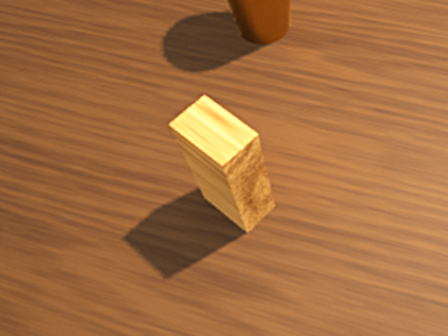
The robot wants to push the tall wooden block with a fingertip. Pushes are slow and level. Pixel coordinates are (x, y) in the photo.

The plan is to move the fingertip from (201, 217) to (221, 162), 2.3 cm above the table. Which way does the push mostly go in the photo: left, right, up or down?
up

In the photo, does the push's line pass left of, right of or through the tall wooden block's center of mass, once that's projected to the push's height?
Left of it

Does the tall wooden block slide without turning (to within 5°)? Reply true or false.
false
